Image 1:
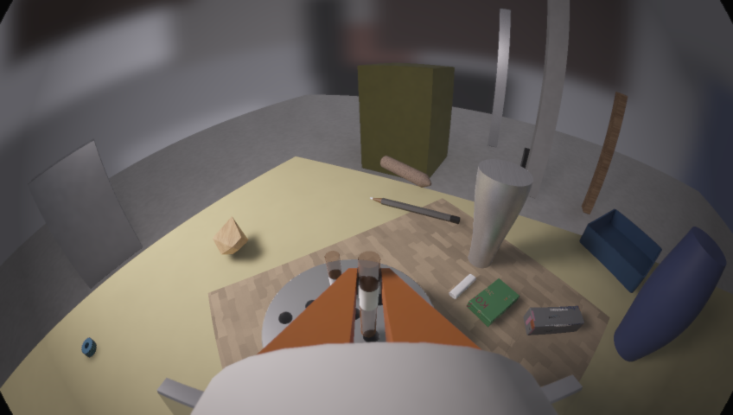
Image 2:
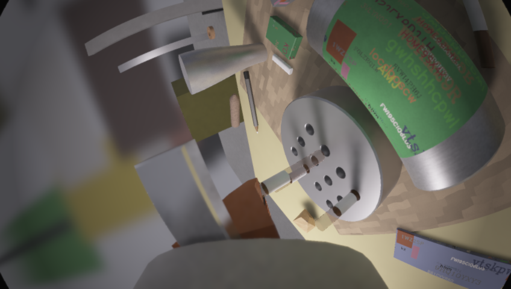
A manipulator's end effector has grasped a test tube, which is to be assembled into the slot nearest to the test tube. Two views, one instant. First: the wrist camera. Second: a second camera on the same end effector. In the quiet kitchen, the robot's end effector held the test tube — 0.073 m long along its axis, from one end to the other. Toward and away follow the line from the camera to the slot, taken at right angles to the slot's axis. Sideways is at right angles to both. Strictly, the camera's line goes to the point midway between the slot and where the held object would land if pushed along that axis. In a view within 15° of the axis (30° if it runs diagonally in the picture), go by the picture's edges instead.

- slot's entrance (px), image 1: [371, 336]
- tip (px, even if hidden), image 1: [368, 331]
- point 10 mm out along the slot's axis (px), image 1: [371, 329]
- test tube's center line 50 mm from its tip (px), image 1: [368, 289]
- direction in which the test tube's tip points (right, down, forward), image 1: [0.00, 0.80, 0.60]
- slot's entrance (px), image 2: [325, 150]
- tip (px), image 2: [320, 154]
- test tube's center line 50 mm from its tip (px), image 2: [270, 185]
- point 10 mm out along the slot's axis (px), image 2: [316, 156]
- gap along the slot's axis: 4.4 mm
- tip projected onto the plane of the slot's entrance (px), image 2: [324, 152]
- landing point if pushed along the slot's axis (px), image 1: [368, 334]
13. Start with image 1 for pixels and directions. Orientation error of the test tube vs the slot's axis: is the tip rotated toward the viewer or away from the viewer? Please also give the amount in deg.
away, 3 deg
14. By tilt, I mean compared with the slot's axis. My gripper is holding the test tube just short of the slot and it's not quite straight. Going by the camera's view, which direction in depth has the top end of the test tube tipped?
Toward the camera
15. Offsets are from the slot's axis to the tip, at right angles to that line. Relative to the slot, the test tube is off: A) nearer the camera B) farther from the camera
B
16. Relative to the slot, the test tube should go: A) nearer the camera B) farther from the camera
A
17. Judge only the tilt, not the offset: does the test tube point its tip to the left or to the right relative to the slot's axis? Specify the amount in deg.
left, 2 deg
